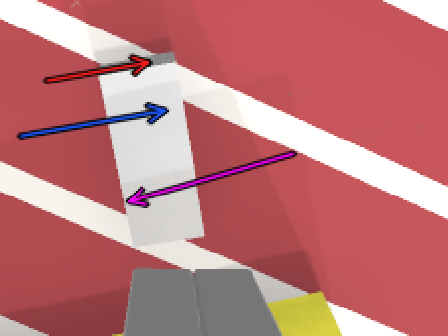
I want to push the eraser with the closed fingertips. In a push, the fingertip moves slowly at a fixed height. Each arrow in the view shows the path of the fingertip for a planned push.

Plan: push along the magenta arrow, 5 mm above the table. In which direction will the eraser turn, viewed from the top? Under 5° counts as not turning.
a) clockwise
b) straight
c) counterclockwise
a

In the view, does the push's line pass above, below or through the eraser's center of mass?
Below it

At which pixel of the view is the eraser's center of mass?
(152, 151)

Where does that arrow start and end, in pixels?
From (293, 153) to (129, 201)
